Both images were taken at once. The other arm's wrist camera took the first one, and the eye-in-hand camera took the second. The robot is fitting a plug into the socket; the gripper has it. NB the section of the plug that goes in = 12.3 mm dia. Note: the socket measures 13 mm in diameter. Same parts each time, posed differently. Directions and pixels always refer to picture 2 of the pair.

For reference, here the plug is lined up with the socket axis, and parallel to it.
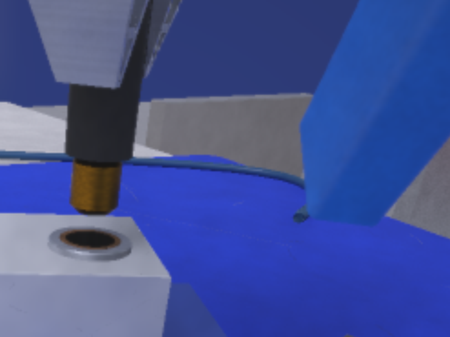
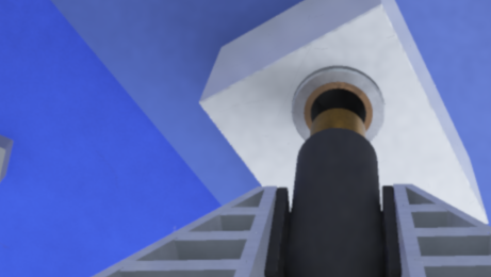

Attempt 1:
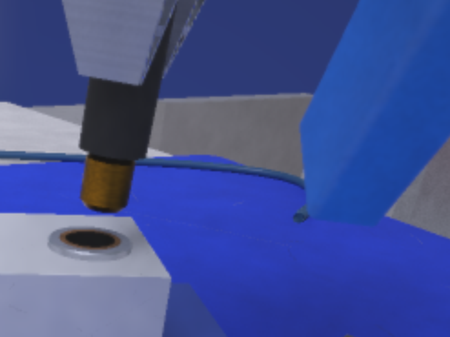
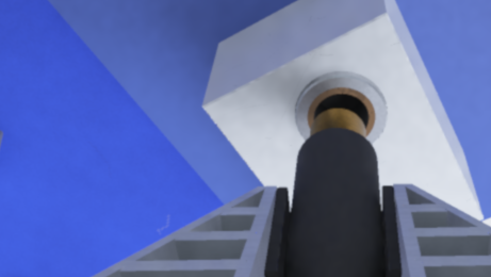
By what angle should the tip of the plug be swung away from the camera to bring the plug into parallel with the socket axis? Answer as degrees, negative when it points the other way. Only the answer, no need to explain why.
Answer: -4

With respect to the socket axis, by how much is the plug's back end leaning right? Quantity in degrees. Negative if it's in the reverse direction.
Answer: -2

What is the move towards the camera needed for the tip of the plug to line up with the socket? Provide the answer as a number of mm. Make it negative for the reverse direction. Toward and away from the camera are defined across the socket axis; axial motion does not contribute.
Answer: -2.1

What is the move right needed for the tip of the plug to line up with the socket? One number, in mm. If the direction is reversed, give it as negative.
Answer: +0.9

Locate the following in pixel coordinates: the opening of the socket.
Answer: x=341, y=118

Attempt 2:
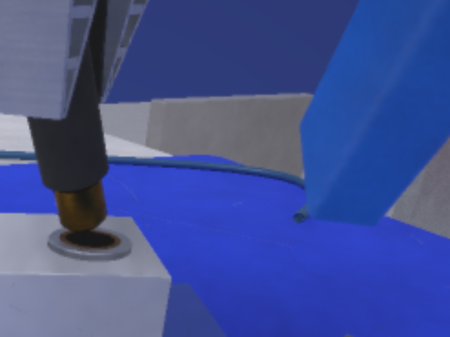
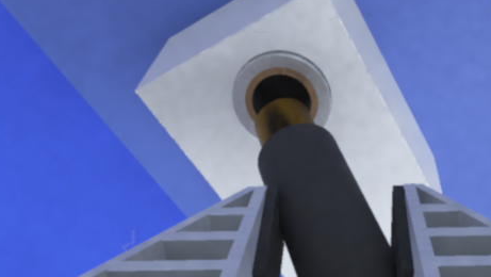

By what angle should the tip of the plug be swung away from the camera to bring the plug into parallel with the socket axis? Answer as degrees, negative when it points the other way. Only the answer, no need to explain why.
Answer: +4

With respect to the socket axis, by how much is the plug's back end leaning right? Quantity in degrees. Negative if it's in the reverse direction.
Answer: +20

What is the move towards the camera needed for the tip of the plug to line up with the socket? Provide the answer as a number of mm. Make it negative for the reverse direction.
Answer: +1.8

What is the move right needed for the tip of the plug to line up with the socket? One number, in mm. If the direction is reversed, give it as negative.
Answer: -0.5

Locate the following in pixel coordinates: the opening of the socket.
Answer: x=281, y=102

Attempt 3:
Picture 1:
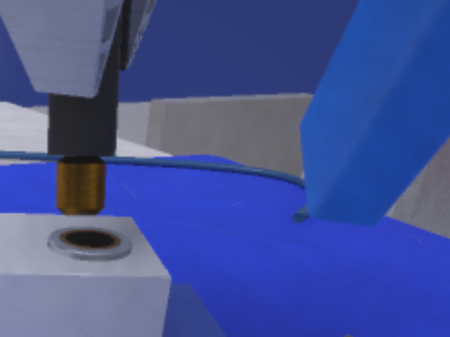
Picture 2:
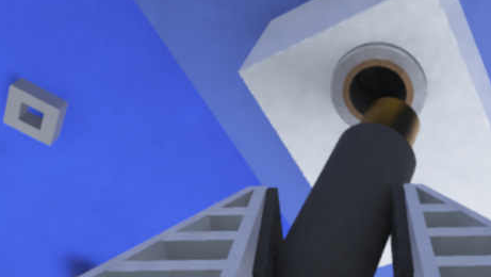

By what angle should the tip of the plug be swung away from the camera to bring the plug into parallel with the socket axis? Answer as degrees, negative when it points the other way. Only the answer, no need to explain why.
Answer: +9

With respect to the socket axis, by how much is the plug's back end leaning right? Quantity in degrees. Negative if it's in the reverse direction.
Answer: -10

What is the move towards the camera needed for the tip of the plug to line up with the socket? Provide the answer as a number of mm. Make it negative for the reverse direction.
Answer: +1.4

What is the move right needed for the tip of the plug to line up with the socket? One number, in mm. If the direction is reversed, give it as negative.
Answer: -4.5

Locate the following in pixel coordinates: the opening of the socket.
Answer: x=377, y=93

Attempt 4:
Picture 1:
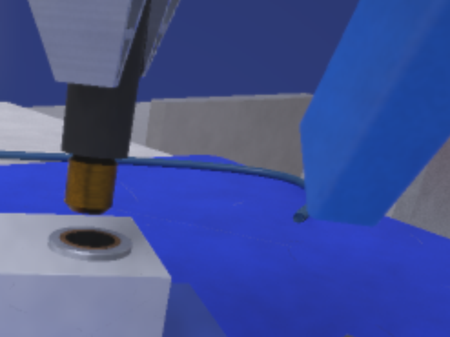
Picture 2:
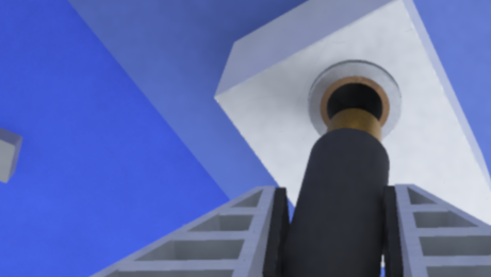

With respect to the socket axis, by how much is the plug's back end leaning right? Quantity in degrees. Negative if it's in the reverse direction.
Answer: -6

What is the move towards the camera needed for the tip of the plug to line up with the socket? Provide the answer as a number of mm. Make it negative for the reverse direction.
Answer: +1.5

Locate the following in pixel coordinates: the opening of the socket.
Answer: x=354, y=108

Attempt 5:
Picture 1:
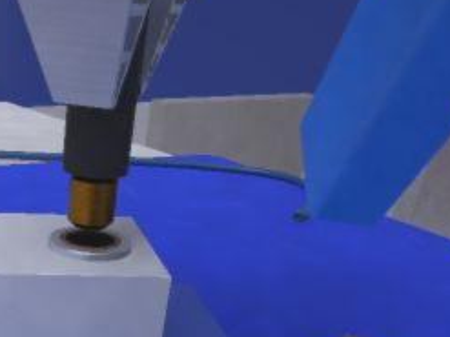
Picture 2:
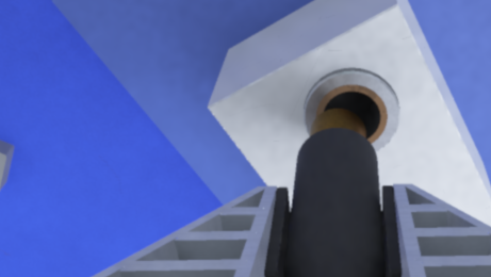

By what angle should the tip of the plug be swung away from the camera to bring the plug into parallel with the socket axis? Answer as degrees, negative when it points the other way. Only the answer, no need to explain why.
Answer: 0

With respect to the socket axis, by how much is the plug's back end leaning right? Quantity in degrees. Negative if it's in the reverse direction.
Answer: 0

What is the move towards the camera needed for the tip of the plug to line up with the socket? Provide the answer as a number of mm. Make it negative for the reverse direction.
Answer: +1.5

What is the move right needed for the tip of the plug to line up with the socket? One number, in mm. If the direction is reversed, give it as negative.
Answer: +3.1

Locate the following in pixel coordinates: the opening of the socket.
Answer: x=351, y=118
